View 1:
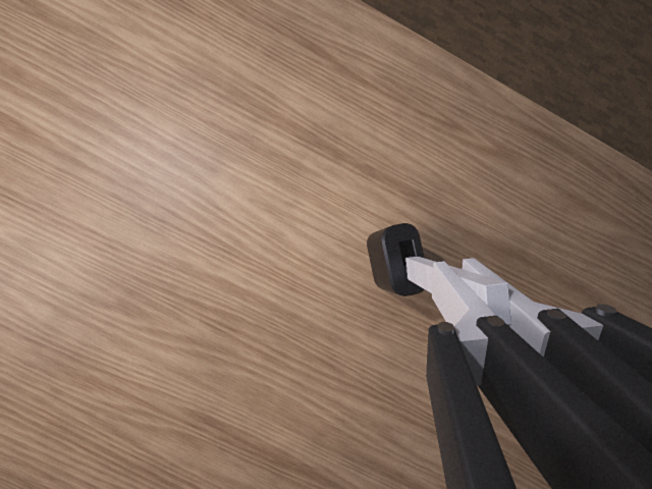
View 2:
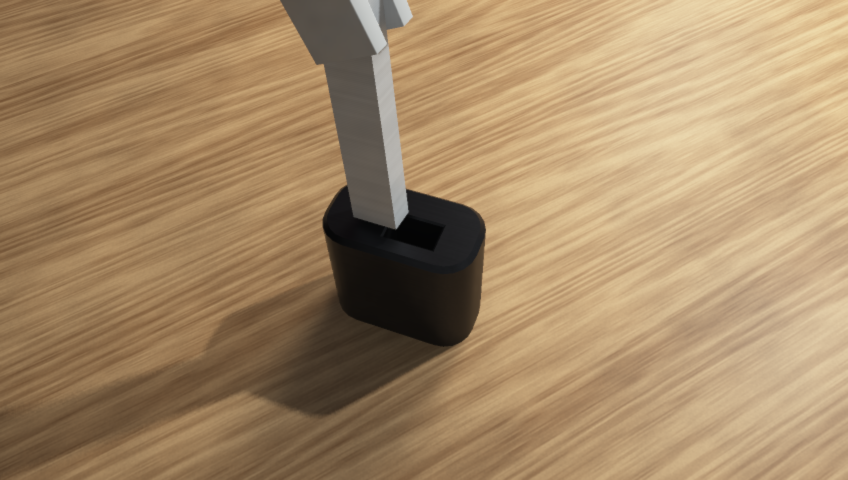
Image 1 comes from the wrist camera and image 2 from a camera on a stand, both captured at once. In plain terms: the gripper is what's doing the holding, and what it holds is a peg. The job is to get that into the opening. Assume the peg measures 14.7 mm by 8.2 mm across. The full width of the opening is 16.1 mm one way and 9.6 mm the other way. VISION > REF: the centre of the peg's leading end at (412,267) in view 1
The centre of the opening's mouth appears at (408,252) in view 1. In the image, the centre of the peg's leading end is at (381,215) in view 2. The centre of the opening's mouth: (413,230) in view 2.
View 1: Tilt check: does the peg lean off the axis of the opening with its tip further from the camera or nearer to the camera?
Further

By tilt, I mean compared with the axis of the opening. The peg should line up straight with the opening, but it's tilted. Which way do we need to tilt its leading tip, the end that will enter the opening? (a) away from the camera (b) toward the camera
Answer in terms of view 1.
b

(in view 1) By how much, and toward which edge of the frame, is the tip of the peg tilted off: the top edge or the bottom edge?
6° toward the top edge

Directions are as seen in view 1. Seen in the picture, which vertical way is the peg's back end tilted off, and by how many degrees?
Down, 6°

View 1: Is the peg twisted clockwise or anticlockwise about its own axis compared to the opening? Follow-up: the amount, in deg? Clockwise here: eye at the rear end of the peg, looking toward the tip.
5° clockwise

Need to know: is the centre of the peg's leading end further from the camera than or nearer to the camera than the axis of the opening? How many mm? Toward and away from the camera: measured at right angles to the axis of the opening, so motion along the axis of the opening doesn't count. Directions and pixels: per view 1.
2 mm further

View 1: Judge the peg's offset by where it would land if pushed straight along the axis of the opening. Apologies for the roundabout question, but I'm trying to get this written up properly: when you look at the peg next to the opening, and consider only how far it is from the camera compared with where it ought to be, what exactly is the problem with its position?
It's too far from the camera
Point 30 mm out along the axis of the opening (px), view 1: (428,251)
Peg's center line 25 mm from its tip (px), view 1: (426,273)
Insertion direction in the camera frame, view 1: [-0.09, 0.06, 0.99]
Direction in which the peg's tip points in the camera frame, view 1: [-0.01, -0.05, 1.00]
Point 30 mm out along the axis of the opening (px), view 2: (409,162)
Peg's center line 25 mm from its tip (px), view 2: (370,150)
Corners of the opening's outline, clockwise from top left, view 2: (394,212), (443,226), (432,249), (382,235)
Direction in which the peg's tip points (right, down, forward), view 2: [0.07, 0.70, 0.71]
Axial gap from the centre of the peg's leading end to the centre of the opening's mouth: 3 mm
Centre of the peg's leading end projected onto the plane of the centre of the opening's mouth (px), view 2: (381,220)
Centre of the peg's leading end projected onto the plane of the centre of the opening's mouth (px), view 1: (411,267)

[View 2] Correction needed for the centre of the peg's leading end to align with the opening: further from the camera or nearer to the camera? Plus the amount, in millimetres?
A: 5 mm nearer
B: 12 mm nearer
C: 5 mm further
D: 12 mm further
A

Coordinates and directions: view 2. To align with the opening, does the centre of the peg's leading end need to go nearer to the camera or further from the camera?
Nearer
